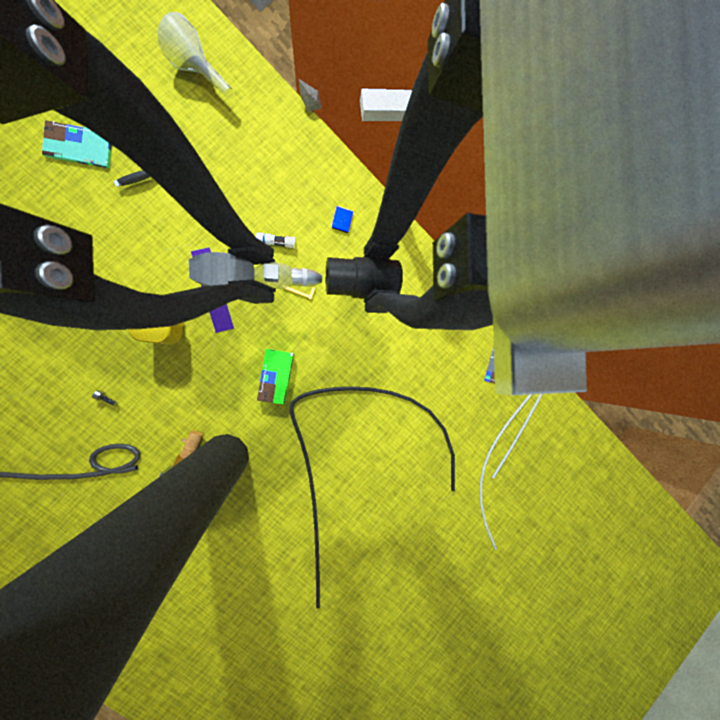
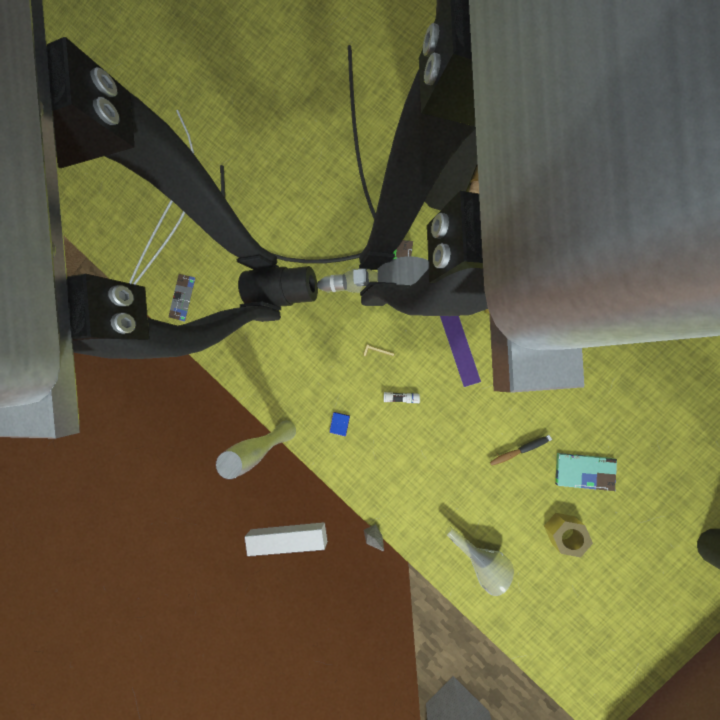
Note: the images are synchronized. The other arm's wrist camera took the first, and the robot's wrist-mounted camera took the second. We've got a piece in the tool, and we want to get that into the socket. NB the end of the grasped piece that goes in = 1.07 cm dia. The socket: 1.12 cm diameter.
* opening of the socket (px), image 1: (326, 276)
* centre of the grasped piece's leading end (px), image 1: (321, 279)
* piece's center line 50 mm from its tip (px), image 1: (236, 273)
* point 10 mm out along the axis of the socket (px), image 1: (310, 275)
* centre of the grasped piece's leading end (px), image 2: (318, 285)
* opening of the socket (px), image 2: (312, 284)
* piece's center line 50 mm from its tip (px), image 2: (393, 276)
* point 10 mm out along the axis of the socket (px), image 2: (326, 282)
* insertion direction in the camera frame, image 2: [-0.98, 0.04, 0.18]
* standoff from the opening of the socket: 2.6 mm
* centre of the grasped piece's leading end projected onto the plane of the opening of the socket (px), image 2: (315, 285)
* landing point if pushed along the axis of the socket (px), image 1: (326, 279)
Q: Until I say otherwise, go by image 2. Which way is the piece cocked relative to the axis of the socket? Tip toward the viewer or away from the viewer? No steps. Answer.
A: away
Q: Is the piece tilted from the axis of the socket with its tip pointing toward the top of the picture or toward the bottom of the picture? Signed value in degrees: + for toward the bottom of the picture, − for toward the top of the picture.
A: 1
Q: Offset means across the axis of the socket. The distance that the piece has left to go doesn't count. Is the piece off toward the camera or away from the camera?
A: away from the camera
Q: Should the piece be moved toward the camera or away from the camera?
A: toward the camera
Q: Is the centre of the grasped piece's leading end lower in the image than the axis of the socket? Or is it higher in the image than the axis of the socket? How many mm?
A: lower, 1.1 mm
